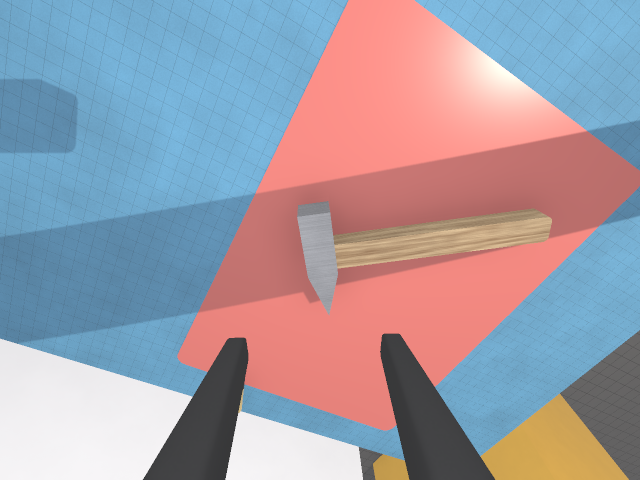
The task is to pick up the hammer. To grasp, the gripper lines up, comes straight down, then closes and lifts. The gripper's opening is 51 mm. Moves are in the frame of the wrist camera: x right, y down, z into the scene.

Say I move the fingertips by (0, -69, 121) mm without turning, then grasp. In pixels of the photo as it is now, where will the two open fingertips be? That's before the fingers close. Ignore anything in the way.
(283, 203) and (350, 202)

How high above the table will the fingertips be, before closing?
10 mm

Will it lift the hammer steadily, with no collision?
Yes.

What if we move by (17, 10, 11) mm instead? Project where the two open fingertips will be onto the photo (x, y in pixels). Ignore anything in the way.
(293, 362) and (415, 359)

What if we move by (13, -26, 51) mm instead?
(292, 267) and (386, 265)

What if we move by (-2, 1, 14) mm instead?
(251, 338) and (370, 335)

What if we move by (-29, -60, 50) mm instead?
(214, 204) and (309, 203)

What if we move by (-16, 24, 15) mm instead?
(217, 393) and (337, 389)

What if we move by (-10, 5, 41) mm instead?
(246, 329) and (346, 327)

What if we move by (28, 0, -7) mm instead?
(320, 354) and (460, 350)

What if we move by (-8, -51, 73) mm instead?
(261, 223) and (344, 222)
